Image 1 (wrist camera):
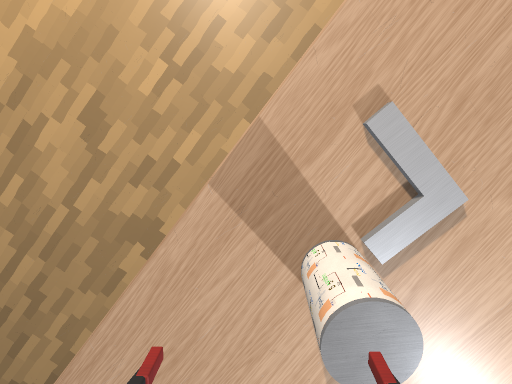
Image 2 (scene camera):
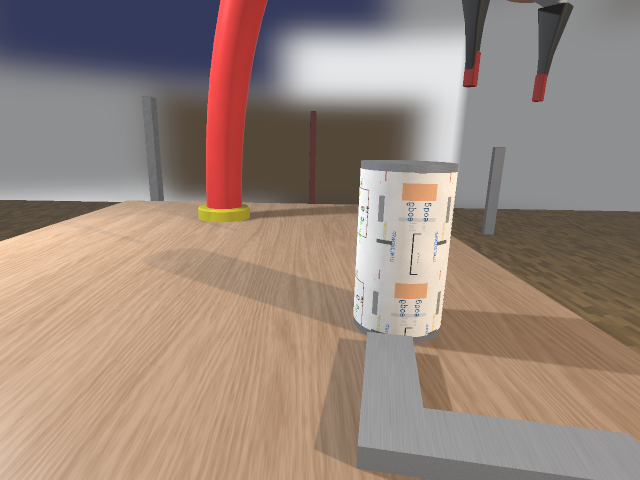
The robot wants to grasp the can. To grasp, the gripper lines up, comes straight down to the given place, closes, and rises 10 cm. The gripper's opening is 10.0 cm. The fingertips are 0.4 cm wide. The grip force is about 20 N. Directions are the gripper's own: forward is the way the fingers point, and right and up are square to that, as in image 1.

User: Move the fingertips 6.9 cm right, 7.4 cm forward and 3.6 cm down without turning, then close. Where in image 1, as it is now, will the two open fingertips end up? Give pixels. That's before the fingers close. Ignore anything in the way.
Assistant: (290, 330) and (428, 333)

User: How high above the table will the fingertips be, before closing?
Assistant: 9.6 cm

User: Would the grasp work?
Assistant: Yes.

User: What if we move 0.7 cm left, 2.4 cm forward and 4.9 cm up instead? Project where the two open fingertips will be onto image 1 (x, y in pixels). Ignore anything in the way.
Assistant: (160, 242) and (345, 244)

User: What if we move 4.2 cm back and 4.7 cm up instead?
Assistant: (117, 310) and (417, 316)

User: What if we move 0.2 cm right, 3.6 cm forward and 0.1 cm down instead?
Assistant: (185, 314) and (351, 318)

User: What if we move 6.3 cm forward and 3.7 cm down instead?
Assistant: (194, 338) and (335, 342)

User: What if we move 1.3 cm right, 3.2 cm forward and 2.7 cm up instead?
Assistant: (202, 273) and (376, 276)

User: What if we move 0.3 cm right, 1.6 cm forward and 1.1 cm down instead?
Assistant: (178, 351) and (362, 355)
